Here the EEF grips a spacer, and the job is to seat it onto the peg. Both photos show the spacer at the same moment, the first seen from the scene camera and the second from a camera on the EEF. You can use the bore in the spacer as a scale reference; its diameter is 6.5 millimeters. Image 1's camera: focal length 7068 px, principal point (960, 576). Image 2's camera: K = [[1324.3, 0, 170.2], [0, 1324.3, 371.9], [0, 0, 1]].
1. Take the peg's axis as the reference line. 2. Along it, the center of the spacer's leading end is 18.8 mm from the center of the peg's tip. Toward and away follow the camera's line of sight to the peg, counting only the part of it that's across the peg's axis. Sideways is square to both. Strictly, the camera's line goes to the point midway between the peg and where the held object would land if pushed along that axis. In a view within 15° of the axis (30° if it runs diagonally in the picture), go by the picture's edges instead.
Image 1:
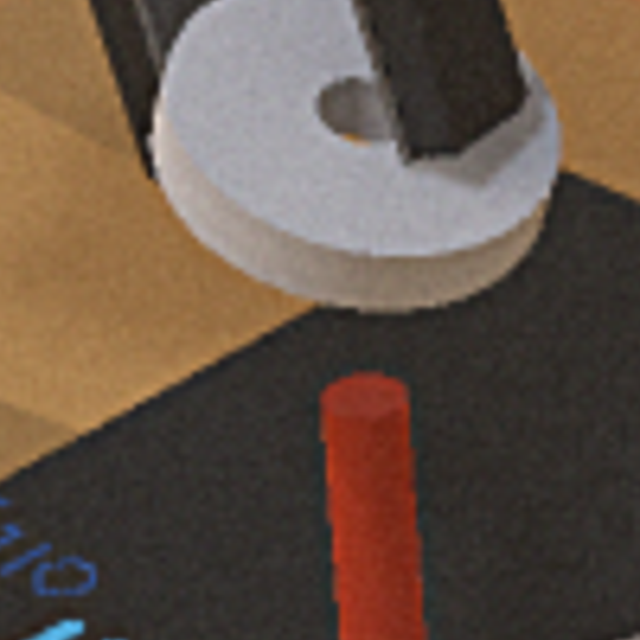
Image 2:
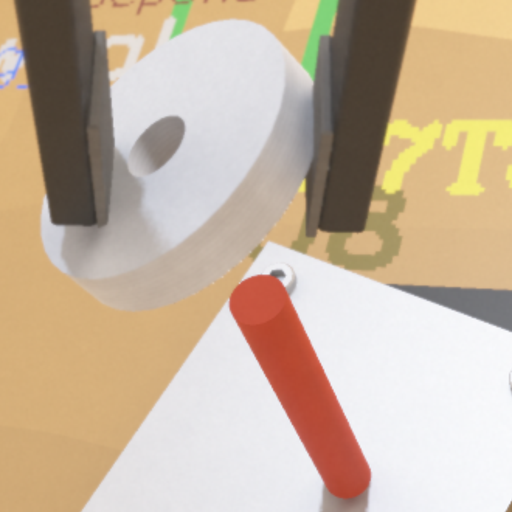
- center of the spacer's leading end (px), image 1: (348, 168)
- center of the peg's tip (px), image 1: (364, 396)
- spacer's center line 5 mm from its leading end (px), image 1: (362, 117)
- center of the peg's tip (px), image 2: (257, 299)
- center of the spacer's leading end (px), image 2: (195, 182)
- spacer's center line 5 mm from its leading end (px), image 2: (159, 149)
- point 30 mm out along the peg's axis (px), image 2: (157, 103)
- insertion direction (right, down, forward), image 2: [0.33, 0.50, 0.80]
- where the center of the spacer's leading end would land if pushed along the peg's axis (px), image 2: (253, 295)
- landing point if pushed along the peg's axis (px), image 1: (366, 401)
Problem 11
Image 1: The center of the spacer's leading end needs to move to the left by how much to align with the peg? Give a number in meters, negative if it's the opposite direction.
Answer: 0.000
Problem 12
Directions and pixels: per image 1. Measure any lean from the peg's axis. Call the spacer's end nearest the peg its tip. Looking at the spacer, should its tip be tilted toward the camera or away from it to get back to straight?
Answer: toward
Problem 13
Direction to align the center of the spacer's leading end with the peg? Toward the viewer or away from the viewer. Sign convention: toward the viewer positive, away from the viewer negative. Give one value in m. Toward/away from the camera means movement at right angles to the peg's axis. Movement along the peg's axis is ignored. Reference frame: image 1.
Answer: -0.001
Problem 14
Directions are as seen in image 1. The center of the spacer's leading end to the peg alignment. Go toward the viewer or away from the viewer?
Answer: away
